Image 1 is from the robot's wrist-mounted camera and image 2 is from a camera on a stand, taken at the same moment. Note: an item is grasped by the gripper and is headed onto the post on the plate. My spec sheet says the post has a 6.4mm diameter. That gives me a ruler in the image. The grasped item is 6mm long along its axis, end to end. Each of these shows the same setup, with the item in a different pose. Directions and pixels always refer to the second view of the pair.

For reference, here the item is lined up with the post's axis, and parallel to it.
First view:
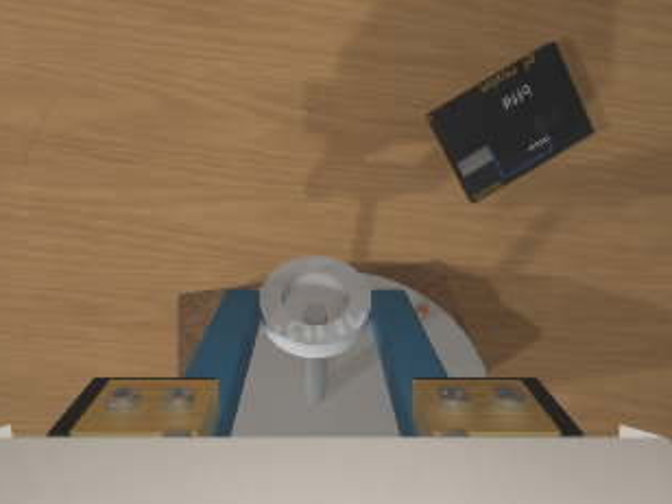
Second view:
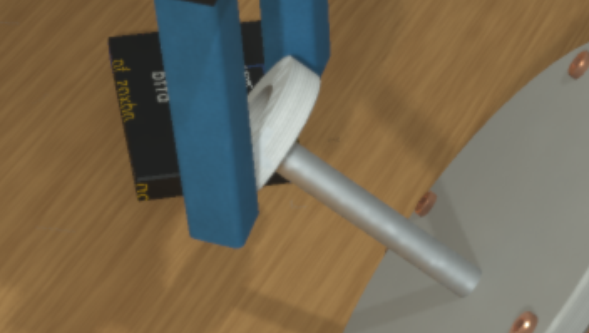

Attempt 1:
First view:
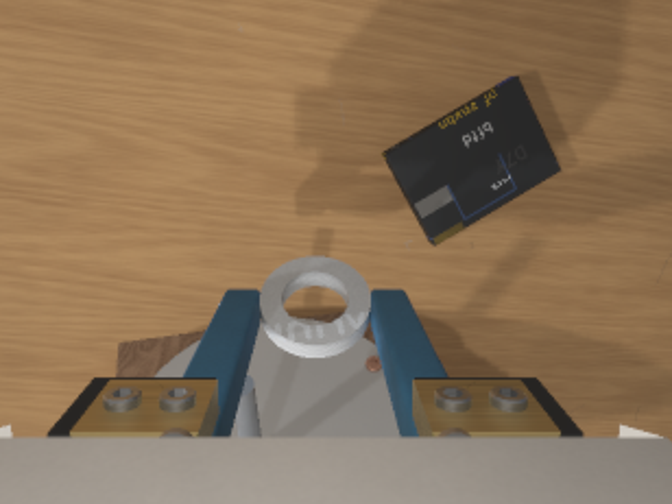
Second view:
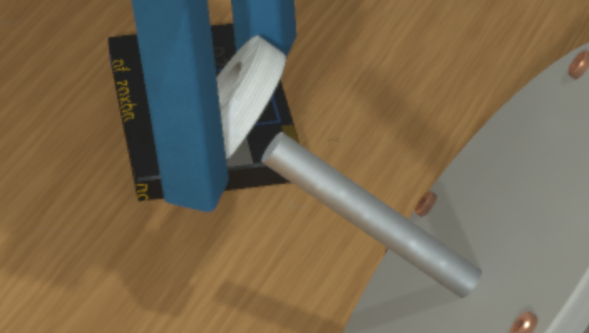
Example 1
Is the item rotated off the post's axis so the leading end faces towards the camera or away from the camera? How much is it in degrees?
0°
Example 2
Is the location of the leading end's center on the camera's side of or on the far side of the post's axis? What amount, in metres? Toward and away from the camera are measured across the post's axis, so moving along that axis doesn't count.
0.0283 m to the far side
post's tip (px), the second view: (272, 147)
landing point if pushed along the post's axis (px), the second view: (251, 126)
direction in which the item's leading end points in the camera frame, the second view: [0.81, 0.52, 0.26]
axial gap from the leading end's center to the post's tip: 0.0024 m

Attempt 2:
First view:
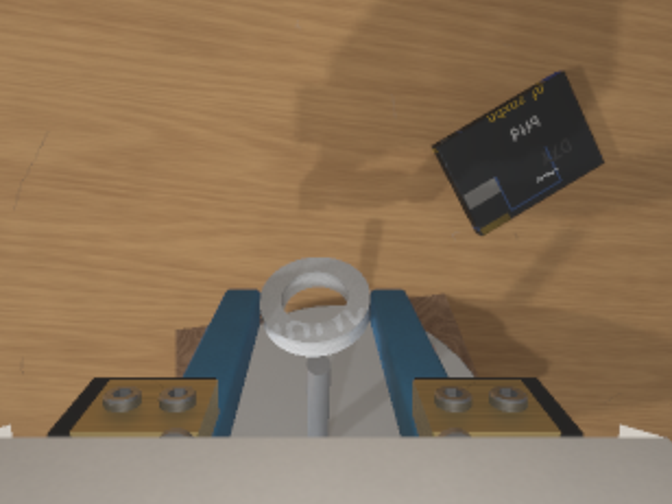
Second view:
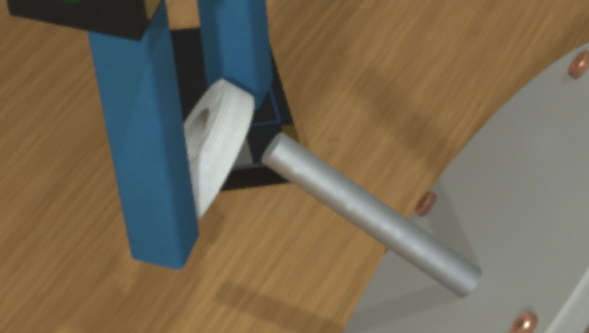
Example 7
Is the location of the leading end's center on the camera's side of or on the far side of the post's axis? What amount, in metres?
0.0104 m to the far side
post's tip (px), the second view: (272, 147)
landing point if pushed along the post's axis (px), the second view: (234, 182)
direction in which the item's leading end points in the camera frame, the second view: [0.86, 0.44, 0.27]
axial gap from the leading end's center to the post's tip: 0.0048 m

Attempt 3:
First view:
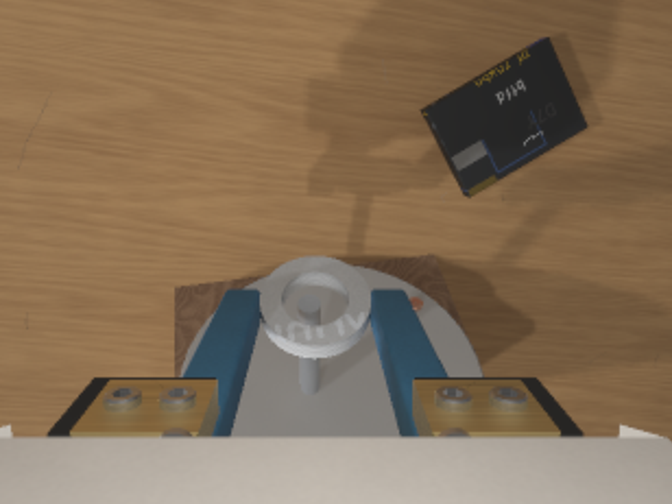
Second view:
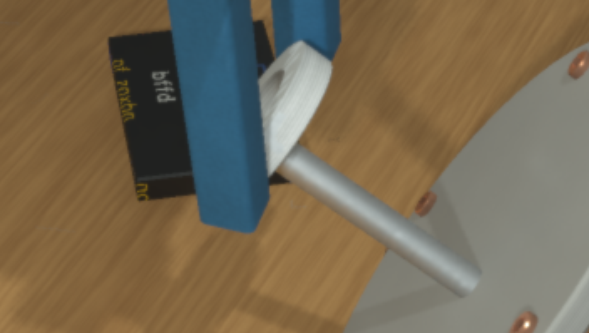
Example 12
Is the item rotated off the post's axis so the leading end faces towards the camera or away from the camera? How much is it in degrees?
0°
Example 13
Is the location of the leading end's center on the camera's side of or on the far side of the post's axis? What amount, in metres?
0.0012 m to the camera's side
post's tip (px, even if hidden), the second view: (272, 147)
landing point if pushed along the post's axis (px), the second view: (283, 132)
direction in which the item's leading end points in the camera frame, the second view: [0.81, 0.52, 0.27]
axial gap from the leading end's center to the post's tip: 0.0003 m
